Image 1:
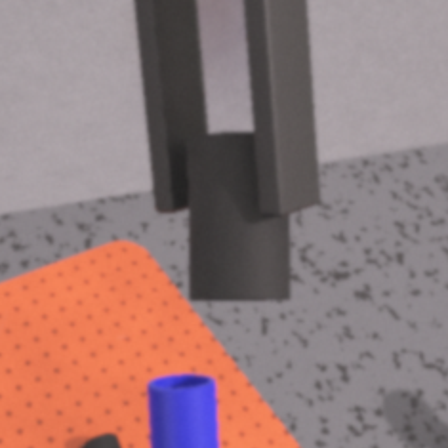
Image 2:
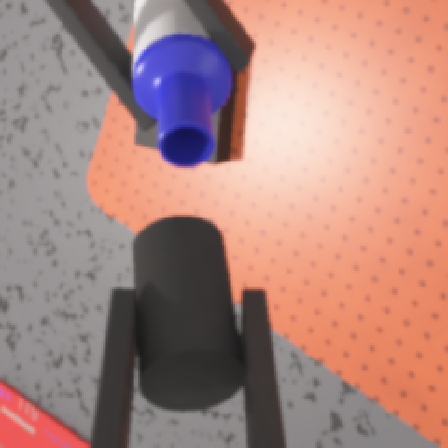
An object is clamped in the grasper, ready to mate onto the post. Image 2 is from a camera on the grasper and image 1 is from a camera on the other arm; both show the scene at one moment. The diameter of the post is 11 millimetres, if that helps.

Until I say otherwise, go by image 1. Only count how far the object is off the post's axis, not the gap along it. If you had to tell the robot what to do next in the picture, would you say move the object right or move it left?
I'd say move it left.
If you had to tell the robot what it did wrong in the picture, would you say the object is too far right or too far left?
I'd say it's too far right.
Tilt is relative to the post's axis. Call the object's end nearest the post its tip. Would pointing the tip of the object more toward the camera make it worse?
Yes
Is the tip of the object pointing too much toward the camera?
Yes
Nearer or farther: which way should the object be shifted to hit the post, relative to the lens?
Nearer
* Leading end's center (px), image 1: [239, 300]
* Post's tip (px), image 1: [181, 381]
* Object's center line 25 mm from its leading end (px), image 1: [238, 156]
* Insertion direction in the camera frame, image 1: [0.05, 1.00, 0.05]
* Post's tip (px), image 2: [186, 146]
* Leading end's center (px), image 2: [178, 244]
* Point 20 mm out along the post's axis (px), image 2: [190, 215]
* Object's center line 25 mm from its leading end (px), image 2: [190, 366]
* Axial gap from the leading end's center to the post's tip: 11.0 mm
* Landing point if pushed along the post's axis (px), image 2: [176, 206]
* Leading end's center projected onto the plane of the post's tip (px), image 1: [242, 364]
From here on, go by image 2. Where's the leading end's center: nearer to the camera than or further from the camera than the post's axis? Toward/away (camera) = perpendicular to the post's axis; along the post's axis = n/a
Further
